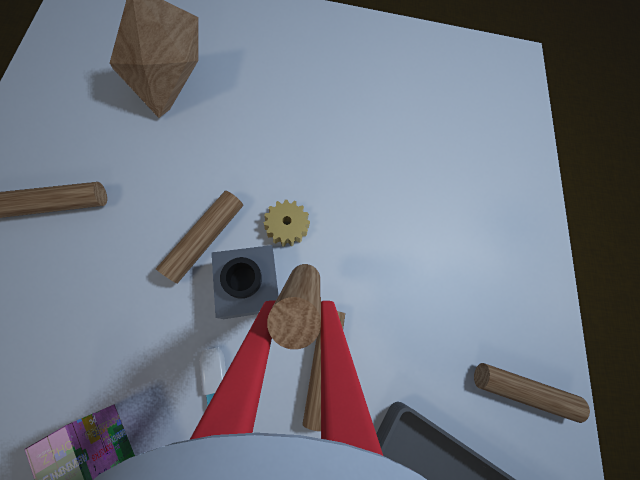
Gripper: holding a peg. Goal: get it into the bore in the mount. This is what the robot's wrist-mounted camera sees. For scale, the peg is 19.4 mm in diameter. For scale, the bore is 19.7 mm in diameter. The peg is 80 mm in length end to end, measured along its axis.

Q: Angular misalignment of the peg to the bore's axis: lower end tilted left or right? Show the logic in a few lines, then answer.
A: Lower end at x=305, y=279
50 mm back along its center line: x=299, y=300
If it were straight, that would be at x=312, y=262
The difference has a component of 11.3 px left
At about 2.15 px/mm, that's 11.3 / 2.15 = 5.3 mm
Its top leans asin(5.3 / 50) = 6° that way, so its lower end points right
Answer: Right

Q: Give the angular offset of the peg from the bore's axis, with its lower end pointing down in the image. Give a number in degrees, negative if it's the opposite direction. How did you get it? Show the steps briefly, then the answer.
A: Lower end at x=305, y=279
50 mm back along its center line: x=299, y=300
If it were straight, that would be at x=312, y=262
The difference has a component of 37.7 px down in the image
At about 2.15 px/mm, that's 37.7 / 2.15 = 17.5 mm
Its top leans asin(17.5 / 50) = 20° that way, so its lower end points up in the image
Answer: -20

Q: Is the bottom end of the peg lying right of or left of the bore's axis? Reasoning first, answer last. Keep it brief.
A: Lower end at x=305, y=279, bore at x=240, y=276
Gap along the axis ≈ 23.0 mm
Pushed straight in, it lands at x=302, y=284
Its miss has a component of 62.7 px right
Scale that way ≈ 1.46 px/mm
Offset = 62.7 / 1.46 = 42.9 mm
Answer: Right

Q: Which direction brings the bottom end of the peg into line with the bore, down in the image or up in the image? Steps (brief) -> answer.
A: Lower end at x=305, y=279, bore at x=240, y=276
Gap along the axis ≈ 23.0 mm
Pushed straight in, it lands at x=302, y=284
Its miss has a component of 6.8 px down in the image
Scale that way ≈ 1.44 px/mm
Offset = 6.8 / 1.44 = 4.7 mm
Answer: Up

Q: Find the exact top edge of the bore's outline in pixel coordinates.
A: x=241, y=262

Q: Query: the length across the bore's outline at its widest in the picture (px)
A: 30

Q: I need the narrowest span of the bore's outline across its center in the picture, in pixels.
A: 28

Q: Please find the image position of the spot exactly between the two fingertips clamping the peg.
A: x=299, y=304

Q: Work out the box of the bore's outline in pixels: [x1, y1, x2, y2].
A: [225, 262, 255, 291]

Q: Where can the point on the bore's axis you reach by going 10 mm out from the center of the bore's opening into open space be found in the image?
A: x=238, y=274

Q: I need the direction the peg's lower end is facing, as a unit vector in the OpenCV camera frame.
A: [0.00, -0.07, 1.00]
